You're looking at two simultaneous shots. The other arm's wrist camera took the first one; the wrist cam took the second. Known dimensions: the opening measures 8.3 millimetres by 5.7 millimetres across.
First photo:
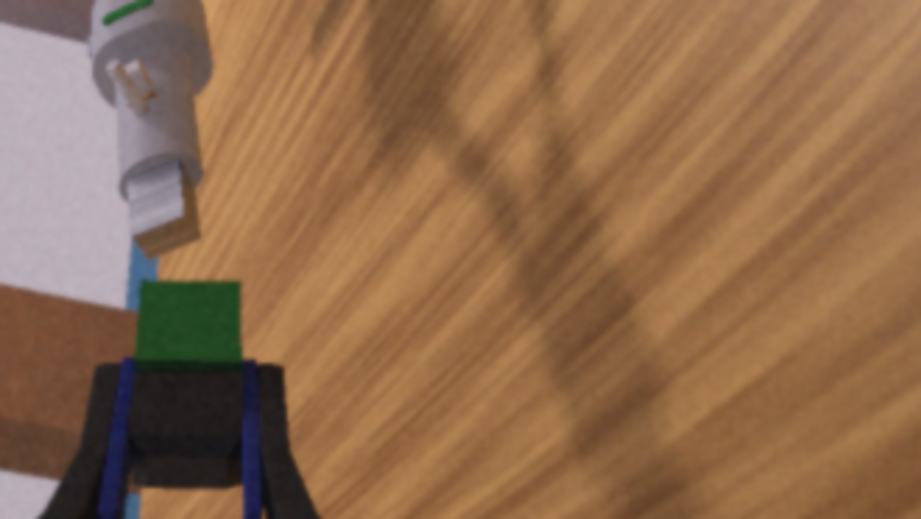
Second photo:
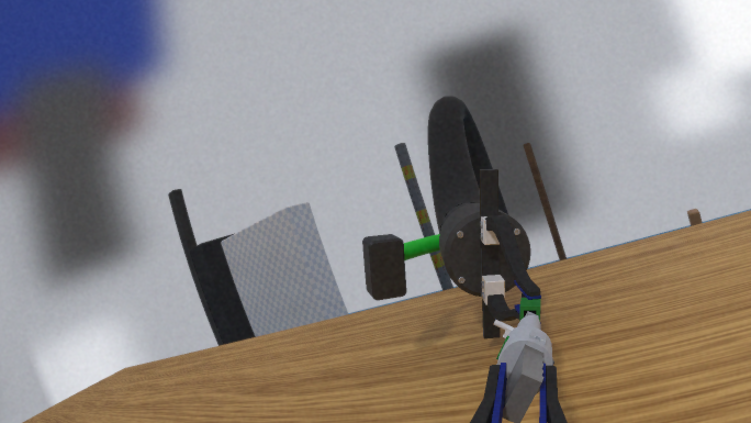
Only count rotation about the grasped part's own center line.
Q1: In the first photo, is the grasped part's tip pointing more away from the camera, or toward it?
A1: toward

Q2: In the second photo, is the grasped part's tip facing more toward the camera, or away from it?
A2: away

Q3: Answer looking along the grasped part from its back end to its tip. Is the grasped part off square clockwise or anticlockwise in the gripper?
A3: clockwise
